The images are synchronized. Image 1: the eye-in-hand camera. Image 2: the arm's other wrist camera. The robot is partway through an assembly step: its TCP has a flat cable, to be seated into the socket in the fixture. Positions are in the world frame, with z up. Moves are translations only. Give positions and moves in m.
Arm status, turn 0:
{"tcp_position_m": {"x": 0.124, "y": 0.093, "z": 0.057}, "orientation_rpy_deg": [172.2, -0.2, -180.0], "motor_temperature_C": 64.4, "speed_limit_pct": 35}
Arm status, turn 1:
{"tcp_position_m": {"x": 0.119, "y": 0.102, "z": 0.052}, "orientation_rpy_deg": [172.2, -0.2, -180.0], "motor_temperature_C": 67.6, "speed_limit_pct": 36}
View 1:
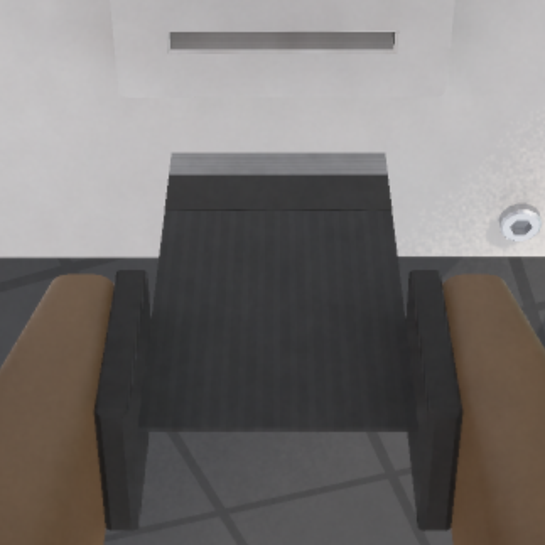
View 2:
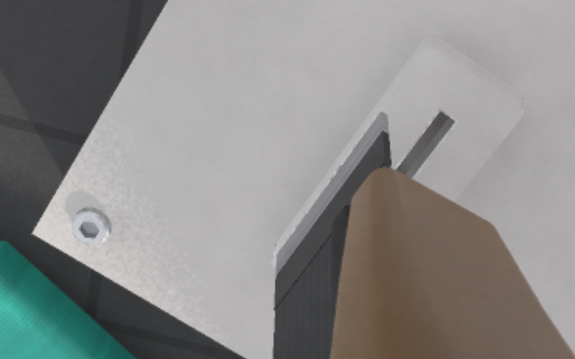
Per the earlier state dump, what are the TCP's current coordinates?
{"x": 0.119, "y": 0.102, "z": 0.052}

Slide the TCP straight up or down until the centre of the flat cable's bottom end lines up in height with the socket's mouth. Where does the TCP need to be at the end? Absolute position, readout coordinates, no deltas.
{"x": 0.119, "y": 0.102, "z": 0.044}

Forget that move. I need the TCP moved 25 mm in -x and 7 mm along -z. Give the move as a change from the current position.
{"x": -0.025, "y": 0.000, "z": -0.007}
